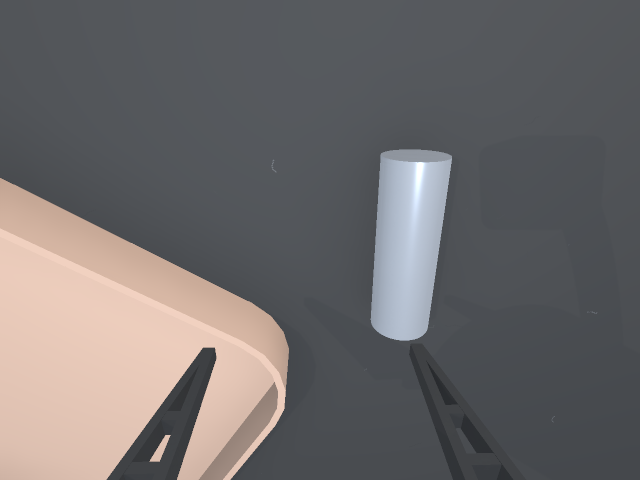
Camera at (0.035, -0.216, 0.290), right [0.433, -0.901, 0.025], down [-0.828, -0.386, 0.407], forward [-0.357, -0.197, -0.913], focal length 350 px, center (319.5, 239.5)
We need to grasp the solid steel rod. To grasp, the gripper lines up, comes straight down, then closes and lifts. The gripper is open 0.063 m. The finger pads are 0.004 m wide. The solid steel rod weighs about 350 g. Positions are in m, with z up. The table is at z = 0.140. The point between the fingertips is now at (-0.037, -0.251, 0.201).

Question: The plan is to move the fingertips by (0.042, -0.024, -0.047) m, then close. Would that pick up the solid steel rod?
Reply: Yes
